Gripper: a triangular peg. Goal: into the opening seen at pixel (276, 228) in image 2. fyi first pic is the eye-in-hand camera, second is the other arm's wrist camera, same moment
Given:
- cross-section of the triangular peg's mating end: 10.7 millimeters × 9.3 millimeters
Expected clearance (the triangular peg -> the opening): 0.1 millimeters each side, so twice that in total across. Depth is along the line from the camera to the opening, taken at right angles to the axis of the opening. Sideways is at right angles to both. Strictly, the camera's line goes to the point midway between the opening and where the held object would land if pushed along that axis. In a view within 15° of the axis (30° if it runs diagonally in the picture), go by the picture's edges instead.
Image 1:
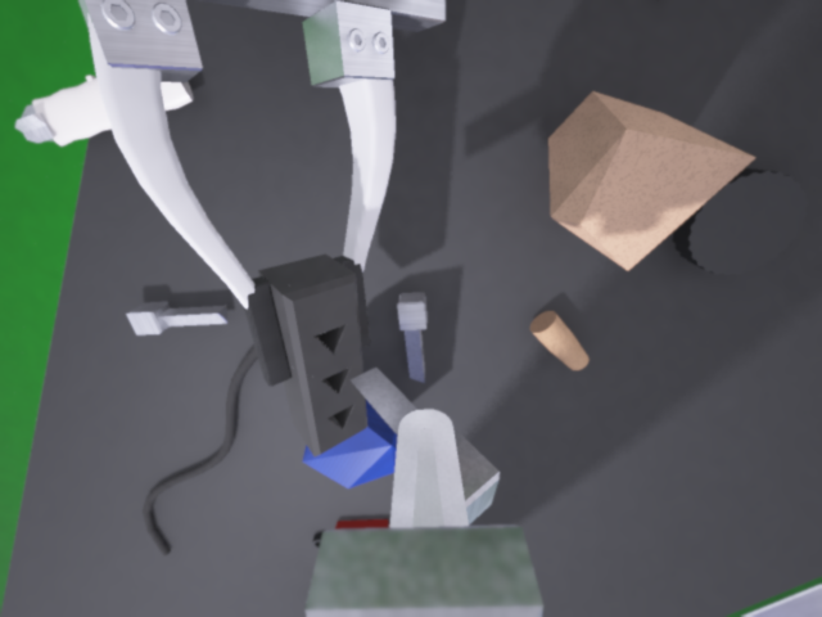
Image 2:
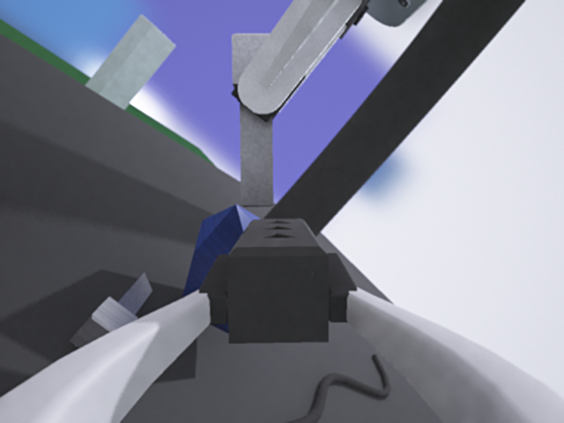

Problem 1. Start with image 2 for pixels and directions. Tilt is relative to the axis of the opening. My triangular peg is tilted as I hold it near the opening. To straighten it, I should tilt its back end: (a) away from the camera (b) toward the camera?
b
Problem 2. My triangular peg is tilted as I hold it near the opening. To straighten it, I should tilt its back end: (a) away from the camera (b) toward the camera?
b
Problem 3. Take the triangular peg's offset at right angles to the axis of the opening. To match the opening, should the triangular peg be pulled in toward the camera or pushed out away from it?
Pushed out
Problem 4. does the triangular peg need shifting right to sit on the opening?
yes
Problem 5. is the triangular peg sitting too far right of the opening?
no
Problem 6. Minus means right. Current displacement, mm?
6 mm
